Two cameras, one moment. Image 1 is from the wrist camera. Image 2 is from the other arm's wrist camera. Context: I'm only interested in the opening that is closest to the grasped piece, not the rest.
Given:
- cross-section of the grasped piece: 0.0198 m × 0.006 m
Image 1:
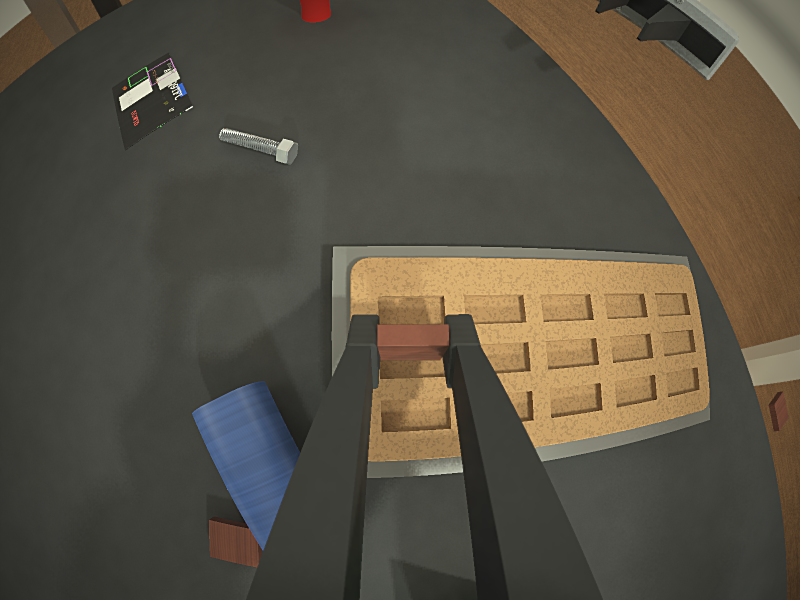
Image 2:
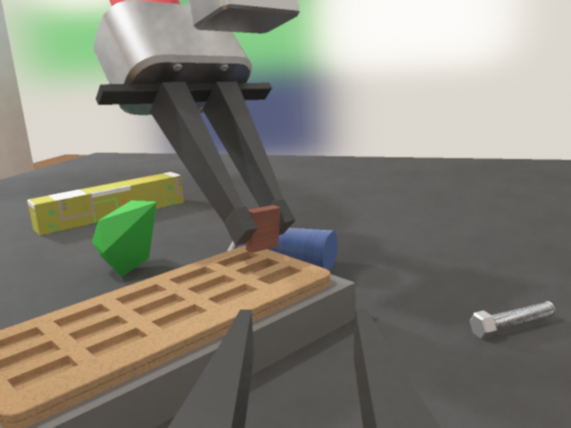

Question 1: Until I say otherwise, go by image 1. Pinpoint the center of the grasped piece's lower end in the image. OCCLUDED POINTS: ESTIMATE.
[410, 352]
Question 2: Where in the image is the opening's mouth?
[414, 362]
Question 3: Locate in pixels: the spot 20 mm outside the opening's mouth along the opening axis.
[421, 356]
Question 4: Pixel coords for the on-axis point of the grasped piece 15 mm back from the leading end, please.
[412, 342]
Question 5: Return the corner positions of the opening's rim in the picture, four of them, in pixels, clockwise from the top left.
[379, 347], [447, 345], [448, 376], [380, 379]
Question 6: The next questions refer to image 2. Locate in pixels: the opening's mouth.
[257, 266]
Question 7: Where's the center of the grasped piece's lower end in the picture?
[262, 248]
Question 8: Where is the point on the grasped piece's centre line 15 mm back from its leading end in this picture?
[263, 224]
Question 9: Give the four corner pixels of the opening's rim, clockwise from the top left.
[235, 270], [267, 258], [280, 262], [247, 275]
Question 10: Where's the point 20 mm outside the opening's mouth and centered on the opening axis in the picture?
[255, 234]
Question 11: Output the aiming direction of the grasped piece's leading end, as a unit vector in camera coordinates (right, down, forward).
[-0.05, 0.95, 0.29]
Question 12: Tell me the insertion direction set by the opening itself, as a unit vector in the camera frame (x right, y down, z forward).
[0.06, 0.96, 0.29]
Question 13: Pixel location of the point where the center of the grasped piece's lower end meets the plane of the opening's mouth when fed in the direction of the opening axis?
[263, 266]
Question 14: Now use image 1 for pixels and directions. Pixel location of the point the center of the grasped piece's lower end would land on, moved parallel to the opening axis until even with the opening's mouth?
[407, 355]
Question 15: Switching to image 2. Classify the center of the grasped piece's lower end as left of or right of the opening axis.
right
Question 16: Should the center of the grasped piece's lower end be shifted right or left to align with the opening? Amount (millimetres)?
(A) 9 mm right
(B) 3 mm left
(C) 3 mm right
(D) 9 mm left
B
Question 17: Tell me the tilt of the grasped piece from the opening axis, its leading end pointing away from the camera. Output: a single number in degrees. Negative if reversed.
1
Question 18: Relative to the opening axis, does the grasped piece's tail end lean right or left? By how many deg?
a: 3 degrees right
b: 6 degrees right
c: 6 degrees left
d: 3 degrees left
b
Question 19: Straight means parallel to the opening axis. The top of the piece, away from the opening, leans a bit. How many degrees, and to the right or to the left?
6° to the right
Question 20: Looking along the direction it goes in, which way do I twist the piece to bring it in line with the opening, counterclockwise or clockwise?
Twist it 2° counterclockwise.
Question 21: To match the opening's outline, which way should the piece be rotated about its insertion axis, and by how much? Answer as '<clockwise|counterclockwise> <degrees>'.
counterclockwise 2
